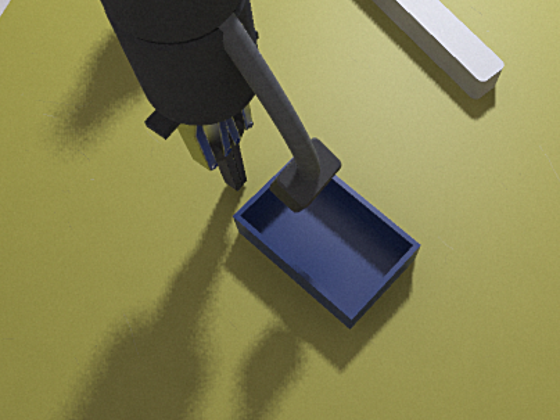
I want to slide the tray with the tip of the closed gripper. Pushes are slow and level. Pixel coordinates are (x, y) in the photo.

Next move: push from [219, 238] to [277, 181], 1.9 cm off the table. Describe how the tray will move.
It slides, and turns clockwise by about 30° (seen from above).
